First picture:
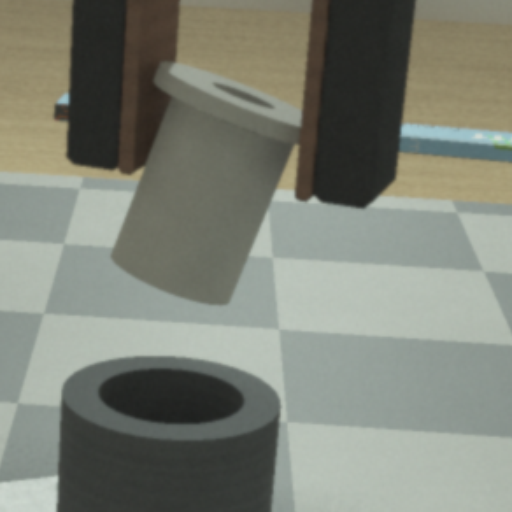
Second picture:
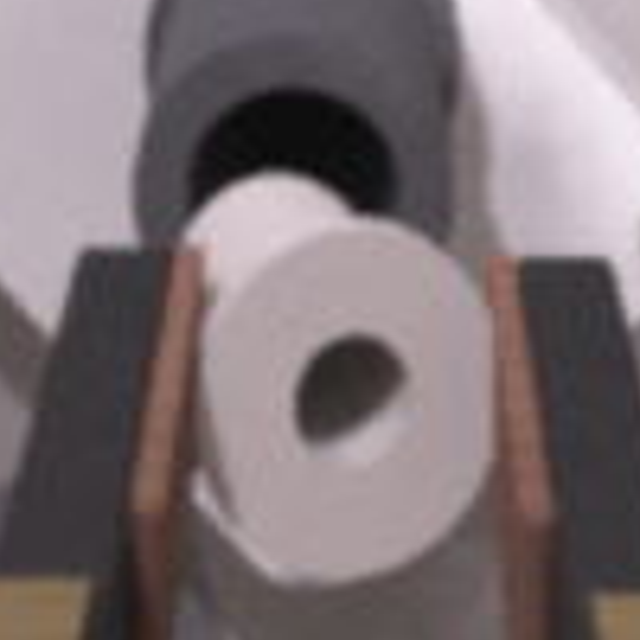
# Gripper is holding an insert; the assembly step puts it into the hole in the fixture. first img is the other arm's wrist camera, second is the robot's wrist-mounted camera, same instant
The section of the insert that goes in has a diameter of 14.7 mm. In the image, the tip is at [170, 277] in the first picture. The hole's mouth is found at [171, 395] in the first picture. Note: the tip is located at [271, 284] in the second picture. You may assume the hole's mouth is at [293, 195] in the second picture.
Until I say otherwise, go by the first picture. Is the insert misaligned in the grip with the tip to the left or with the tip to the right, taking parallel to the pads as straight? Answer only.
Left
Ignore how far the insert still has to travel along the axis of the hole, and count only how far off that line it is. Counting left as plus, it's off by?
1.0 mm
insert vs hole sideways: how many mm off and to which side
1.0 mm, left
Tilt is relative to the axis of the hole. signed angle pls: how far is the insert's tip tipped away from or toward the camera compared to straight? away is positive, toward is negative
-4°
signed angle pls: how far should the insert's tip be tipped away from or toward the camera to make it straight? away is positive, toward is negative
+4°
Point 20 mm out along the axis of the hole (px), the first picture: [182, 232]
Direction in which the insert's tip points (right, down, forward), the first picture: [-0.35, 0.89, 0.28]
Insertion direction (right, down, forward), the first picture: [-0.05, 0.93, 0.35]
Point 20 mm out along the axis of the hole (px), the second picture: [283, 328]
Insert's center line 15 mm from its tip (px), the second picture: [323, 358]
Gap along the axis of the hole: 0.0144 m
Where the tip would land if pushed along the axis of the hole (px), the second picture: [279, 192]
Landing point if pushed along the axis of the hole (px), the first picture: [162, 393]
